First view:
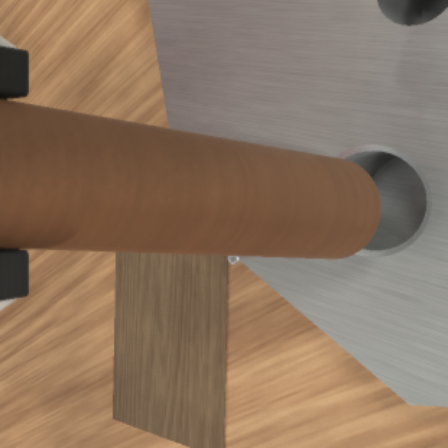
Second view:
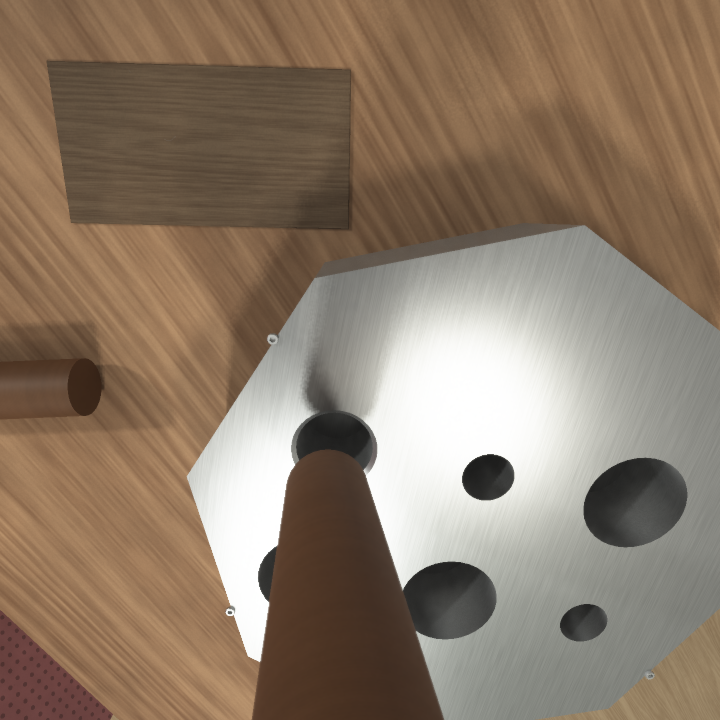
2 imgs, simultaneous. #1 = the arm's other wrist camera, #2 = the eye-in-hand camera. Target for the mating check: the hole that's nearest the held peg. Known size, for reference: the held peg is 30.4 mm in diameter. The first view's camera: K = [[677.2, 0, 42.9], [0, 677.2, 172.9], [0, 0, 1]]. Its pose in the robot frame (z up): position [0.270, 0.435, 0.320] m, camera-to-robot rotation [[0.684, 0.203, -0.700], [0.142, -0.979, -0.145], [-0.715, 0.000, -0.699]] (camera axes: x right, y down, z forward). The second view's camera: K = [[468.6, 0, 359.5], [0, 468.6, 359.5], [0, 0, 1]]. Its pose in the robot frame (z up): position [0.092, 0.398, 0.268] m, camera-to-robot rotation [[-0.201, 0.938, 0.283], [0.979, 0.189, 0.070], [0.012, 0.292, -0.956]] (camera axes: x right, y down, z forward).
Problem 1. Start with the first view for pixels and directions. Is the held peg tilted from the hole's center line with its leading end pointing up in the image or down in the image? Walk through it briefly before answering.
Leading end at (331, 208)
50 mm back along its center line: (217, 196)
If it were straight, that would be at (248, 215)
The difference has a component of 21.8 px up in the image
At about 3.94 px/mm, that's 21.8 / 3.94 = 5.5 mm
Its back end leans asin(5.5 / 50) = 6° that way, so its leading end points down in the image
Final answer: down
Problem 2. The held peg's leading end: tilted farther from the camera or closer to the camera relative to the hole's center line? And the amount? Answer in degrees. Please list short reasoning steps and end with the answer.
If it were straight, the held peg would be seen about 23° from end-on
It's seen about 33° from end-on
Its back end leans 33 - 23 = 10° farther from the camera, so its leading end points closer to the camera
Final answer: closer, 10°
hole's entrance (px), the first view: (369, 200)
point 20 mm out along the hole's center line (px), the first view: (345, 202)
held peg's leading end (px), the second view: (327, 489)
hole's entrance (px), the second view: (334, 450)
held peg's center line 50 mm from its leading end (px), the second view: (333, 562)
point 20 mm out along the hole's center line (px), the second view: (332, 474)
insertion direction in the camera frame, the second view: [-0.01, -0.29, 0.96]
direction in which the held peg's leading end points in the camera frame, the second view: [-0.10, -0.11, 0.99]
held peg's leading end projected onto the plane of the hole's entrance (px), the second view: (330, 450)
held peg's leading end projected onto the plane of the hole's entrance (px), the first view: (369, 205)
